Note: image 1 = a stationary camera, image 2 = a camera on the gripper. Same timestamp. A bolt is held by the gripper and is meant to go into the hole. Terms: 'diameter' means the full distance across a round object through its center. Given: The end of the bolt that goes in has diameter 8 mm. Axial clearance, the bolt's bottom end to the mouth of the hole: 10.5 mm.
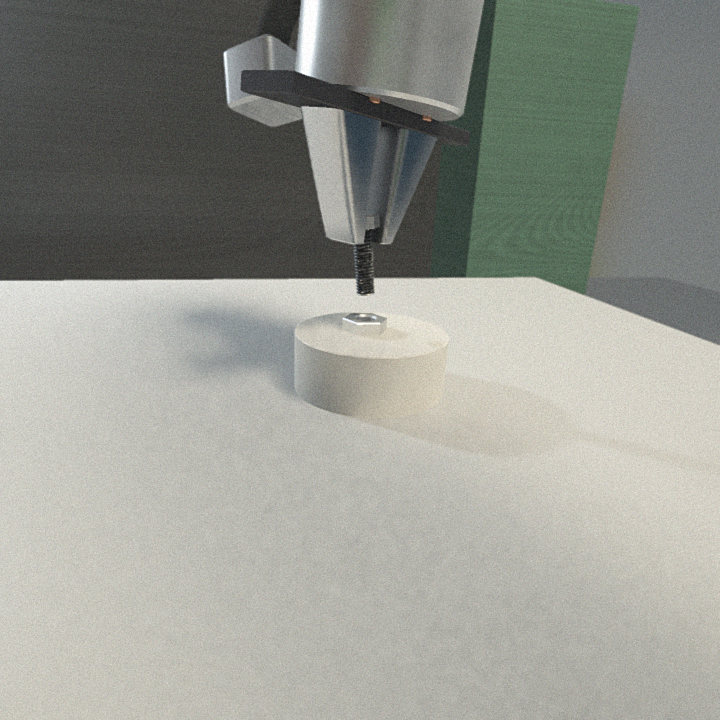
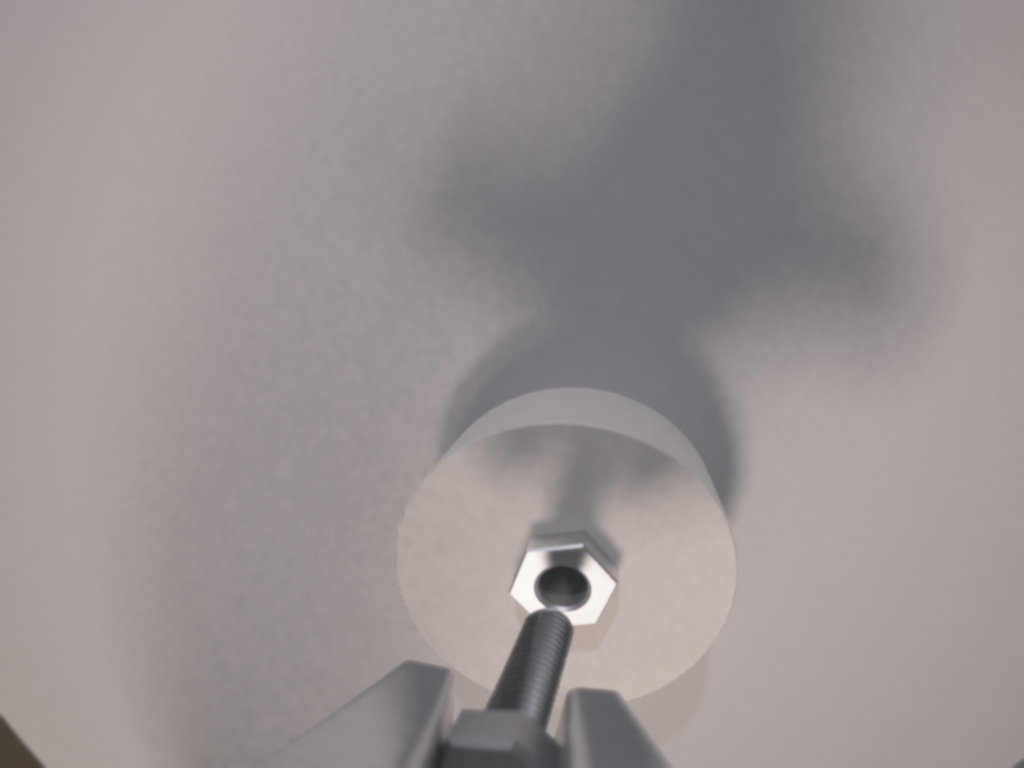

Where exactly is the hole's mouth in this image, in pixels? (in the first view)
(365, 317)
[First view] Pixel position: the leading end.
(365, 293)
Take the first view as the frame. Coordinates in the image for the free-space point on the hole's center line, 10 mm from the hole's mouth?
(366, 294)
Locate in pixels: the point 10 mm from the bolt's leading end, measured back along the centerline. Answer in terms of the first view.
(364, 269)
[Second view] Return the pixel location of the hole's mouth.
(562, 589)
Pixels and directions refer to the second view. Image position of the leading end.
(549, 627)
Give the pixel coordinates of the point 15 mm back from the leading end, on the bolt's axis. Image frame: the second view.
(527, 688)
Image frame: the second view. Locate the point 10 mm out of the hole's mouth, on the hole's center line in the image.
(555, 624)
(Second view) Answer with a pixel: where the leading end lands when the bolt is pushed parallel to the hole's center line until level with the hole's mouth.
(556, 590)
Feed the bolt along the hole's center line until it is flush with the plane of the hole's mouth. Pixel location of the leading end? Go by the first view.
(364, 318)
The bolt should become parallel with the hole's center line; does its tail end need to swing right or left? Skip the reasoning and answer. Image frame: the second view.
Right
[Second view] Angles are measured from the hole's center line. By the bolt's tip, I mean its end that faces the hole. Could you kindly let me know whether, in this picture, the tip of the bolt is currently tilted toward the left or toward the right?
The tip is tilted toward the right.
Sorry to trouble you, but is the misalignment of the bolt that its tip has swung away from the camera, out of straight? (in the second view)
Yes
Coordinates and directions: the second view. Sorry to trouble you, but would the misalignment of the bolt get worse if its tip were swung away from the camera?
Yes
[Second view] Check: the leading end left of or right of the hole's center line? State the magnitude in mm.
1 mm left
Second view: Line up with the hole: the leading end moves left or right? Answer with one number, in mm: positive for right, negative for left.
1
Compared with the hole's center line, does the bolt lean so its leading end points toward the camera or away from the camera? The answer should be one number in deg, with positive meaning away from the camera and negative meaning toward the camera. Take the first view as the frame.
1.3
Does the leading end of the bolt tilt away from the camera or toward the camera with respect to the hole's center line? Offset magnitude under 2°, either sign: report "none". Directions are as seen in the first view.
none
